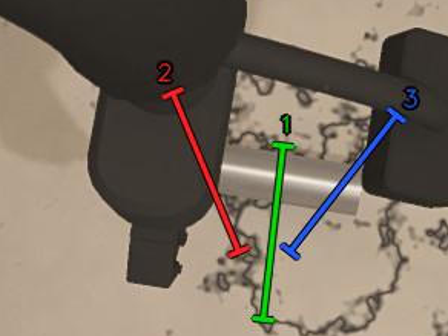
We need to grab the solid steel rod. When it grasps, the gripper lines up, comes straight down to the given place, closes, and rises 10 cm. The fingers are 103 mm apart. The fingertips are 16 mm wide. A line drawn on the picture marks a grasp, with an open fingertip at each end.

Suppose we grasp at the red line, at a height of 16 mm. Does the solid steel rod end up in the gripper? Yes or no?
No
